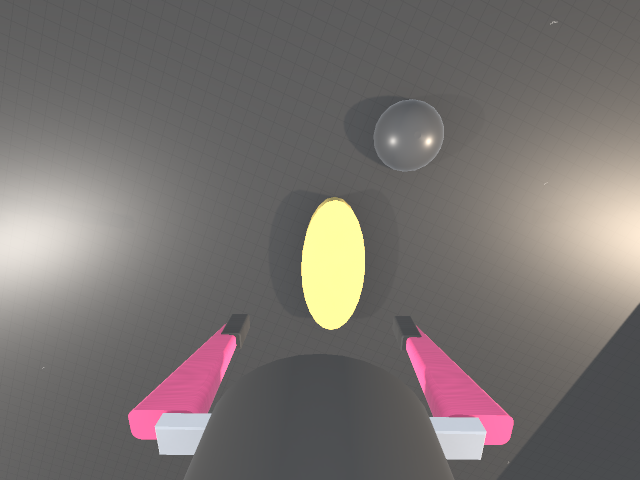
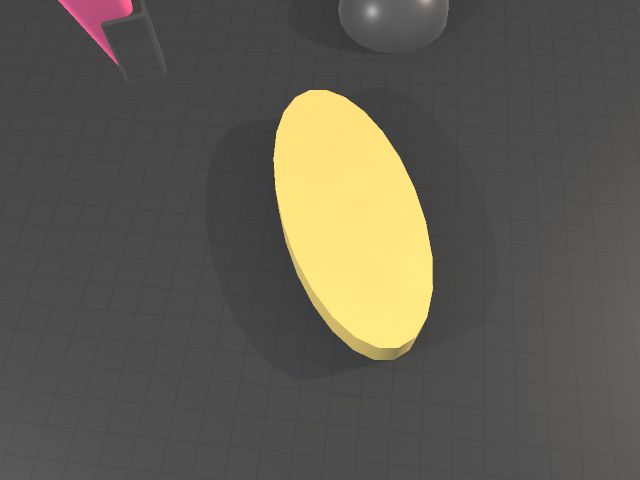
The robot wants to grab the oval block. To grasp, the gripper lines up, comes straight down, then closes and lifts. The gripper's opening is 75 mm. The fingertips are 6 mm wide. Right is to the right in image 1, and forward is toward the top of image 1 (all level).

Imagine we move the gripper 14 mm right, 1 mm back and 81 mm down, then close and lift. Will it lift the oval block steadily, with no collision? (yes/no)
no
